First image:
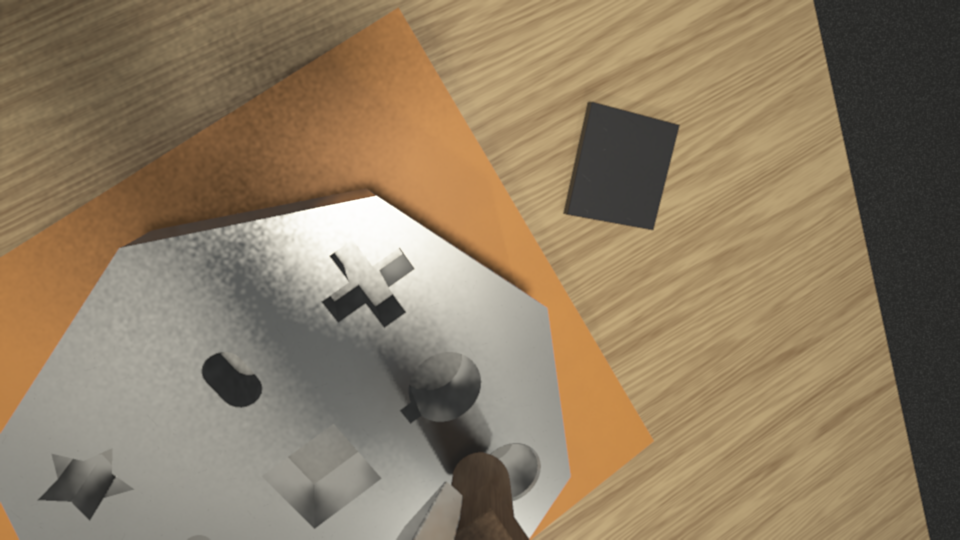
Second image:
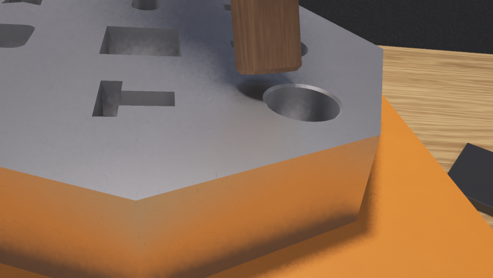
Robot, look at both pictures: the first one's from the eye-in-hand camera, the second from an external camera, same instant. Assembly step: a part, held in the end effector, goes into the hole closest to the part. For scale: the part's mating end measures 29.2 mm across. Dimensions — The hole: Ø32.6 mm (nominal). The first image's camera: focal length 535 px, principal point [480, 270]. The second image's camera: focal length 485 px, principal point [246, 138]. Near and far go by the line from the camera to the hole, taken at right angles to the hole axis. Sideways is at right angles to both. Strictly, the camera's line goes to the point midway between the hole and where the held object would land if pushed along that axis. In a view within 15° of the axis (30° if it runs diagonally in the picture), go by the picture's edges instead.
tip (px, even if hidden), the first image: [480, 480]
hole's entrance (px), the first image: [510, 473]
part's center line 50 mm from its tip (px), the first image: [479, 524]
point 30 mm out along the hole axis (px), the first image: [532, 509]
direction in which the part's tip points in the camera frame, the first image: [0.01, 0.03, 1.00]
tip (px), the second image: [269, 71]
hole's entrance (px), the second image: [302, 101]
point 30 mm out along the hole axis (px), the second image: [314, 34]
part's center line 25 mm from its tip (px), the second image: [265, 13]
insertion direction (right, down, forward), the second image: [-0.10, 0.85, 0.53]
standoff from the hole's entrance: 0.73 cm
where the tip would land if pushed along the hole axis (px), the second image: [267, 86]
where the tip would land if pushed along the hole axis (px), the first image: [476, 472]
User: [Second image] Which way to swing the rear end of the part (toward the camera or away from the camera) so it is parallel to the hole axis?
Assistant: toward
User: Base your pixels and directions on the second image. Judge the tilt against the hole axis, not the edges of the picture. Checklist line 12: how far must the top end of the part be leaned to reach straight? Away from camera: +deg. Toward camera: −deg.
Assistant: -19.9°
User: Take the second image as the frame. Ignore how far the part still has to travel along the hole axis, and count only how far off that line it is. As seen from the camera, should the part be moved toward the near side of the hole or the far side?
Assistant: near
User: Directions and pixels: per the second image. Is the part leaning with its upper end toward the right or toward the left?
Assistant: Its upper end is leaning toward the left.
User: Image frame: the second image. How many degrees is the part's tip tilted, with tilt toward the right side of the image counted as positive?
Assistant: 12.1°
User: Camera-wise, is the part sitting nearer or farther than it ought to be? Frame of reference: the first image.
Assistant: nearer
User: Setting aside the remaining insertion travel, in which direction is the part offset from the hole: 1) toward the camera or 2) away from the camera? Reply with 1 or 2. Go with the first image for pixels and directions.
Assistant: 1
